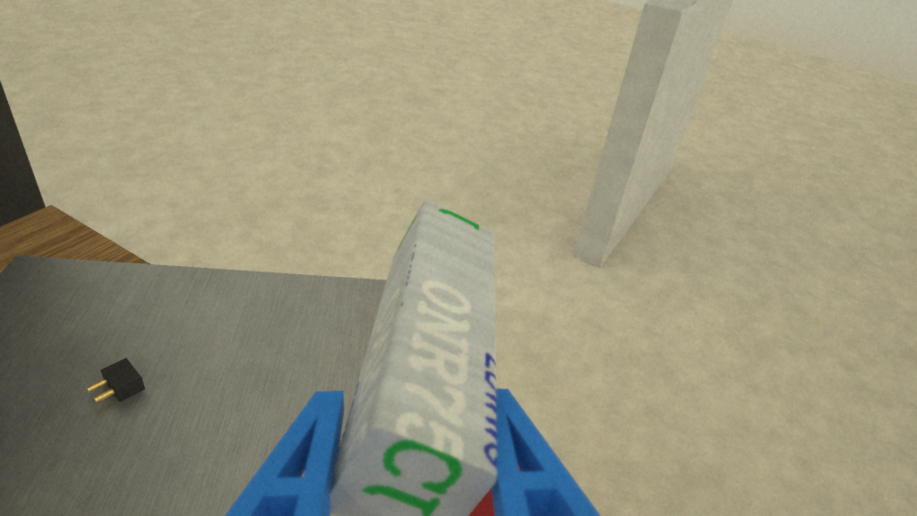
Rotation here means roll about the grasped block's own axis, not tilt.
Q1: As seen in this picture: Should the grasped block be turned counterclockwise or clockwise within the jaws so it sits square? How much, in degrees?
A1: counterclockwise, 25 degrees
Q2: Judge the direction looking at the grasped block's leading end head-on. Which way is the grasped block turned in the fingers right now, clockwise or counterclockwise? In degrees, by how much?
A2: counterclockwise, 25 degrees
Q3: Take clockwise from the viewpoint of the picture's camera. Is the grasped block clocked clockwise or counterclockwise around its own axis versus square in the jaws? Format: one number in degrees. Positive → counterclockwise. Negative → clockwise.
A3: -25
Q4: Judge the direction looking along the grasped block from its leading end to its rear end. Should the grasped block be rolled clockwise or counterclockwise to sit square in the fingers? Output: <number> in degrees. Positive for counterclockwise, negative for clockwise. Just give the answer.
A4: -25
